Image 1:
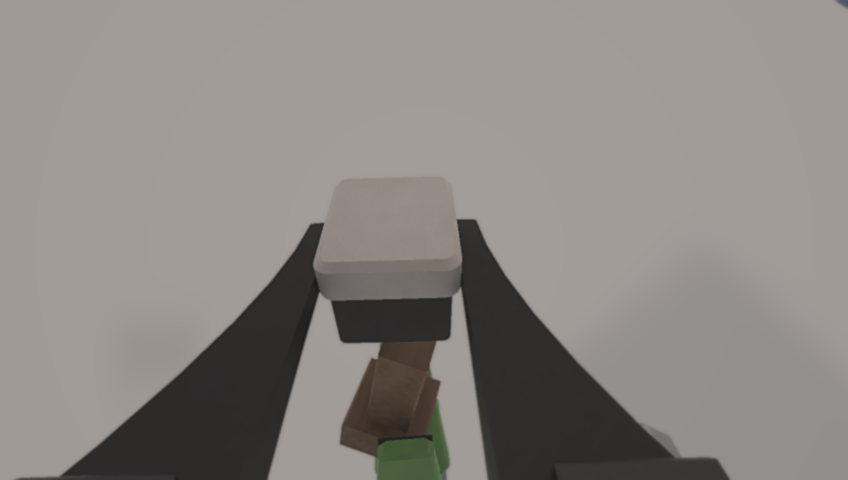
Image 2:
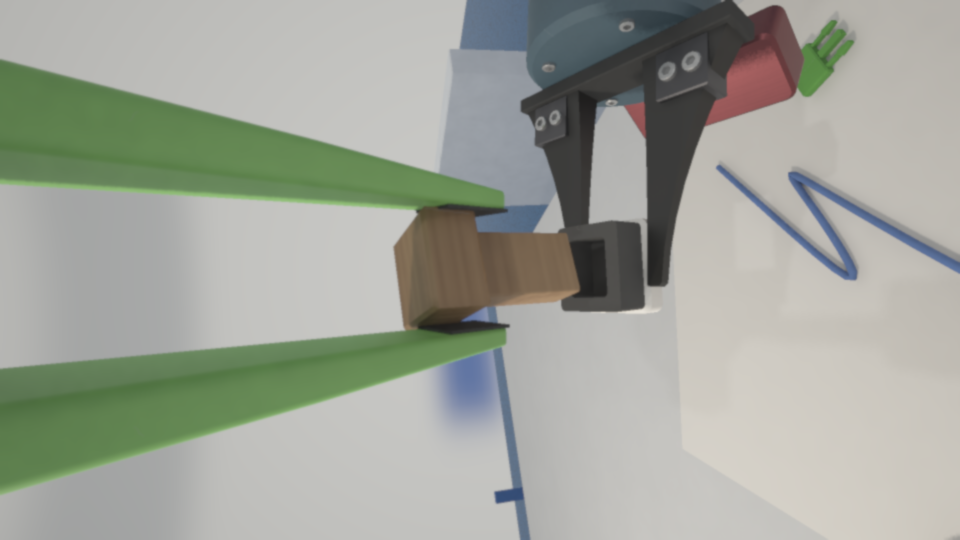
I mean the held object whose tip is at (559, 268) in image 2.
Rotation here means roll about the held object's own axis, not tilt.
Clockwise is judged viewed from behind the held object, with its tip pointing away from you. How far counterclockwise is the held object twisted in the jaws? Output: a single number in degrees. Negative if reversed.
+18
